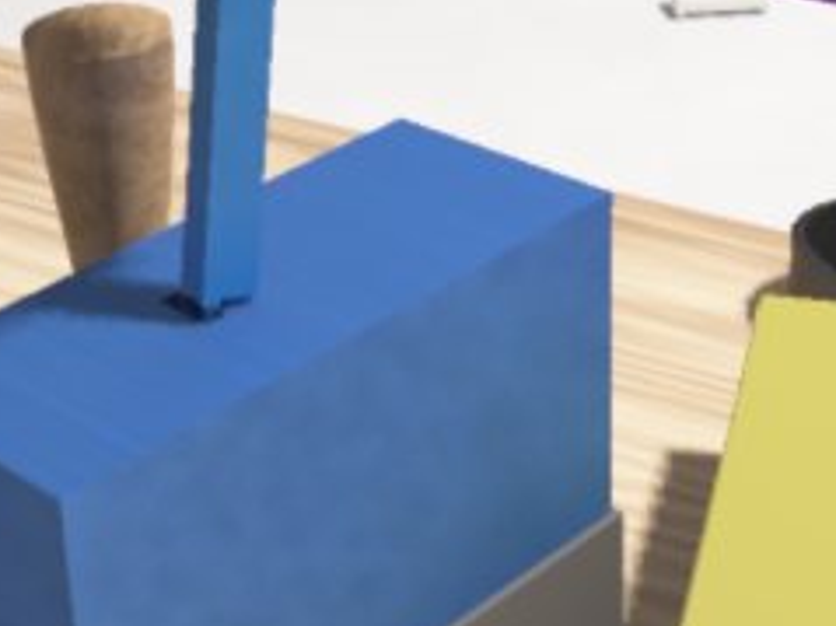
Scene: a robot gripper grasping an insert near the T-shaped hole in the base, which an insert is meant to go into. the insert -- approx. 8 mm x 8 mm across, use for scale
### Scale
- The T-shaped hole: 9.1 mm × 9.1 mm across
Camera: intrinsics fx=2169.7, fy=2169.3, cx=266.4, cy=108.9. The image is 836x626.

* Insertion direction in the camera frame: [0.06, 0.91, 0.41]
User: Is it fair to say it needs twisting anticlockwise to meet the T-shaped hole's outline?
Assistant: Yes
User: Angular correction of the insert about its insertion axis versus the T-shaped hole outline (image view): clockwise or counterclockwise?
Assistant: counterclockwise
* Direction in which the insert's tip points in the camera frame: [-0.06, 0.95, 0.30]
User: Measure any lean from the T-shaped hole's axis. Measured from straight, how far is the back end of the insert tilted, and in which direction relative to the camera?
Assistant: 6°, away from the camera
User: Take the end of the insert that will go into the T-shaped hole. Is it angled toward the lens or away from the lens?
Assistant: Toward the lens
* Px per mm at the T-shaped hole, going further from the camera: 3.9
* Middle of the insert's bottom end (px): (221, 294)
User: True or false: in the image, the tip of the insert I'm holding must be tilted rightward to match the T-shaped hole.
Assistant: True
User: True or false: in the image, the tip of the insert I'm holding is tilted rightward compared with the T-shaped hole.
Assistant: False
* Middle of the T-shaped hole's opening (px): (209, 299)
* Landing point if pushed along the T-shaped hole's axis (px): (222, 304)
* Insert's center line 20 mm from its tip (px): (230, 141)
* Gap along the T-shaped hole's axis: 1.4 mm
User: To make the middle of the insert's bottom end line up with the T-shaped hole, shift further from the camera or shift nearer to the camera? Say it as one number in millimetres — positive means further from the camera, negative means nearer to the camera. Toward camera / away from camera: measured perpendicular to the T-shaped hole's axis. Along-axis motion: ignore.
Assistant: 1.5
